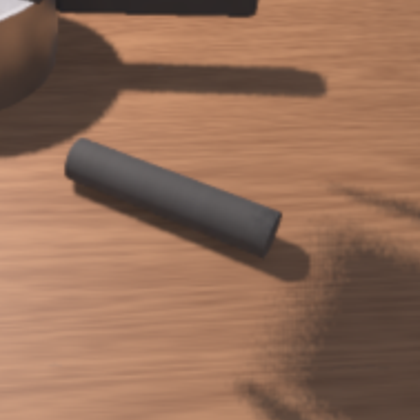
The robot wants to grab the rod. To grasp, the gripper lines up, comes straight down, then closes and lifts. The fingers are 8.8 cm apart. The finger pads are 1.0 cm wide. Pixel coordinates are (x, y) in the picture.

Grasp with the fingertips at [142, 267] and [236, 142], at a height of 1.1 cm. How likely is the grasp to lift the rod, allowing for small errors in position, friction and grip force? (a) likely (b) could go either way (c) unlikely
a
